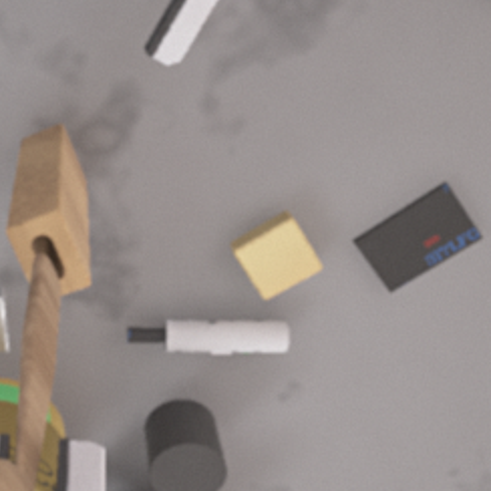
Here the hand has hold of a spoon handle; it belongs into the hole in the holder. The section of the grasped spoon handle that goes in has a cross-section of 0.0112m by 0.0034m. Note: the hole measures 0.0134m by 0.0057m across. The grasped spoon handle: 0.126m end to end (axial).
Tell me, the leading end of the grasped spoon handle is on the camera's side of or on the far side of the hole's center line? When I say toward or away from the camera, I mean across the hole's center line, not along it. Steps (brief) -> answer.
Leading end at [48, 266], hole at [48, 258]
Gap along the axis ≈ 2.4 mm
Pushed straight in, it lands at [48, 262]
Its miss has a component of 4.2 px away from the camera
Scale that way ≈ 3.63 px/mm
Offset = 4.2 / 3.63 = 1.2 mm
=> far side
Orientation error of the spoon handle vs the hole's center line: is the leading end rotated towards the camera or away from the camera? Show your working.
If it were straight, the spoon handle would be seen about 26° from end-on
It's seen about 24° from end-on
Its rear end leans 26 - 24 = 2° towards the camera, so its leading end points away from the camera
=> away
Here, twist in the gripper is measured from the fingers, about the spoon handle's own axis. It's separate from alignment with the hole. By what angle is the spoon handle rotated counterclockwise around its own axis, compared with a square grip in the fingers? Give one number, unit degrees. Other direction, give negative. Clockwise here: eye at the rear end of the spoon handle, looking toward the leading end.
28
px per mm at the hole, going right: 4.0
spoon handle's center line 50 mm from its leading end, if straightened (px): [41, 380]
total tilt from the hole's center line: 3 degrees
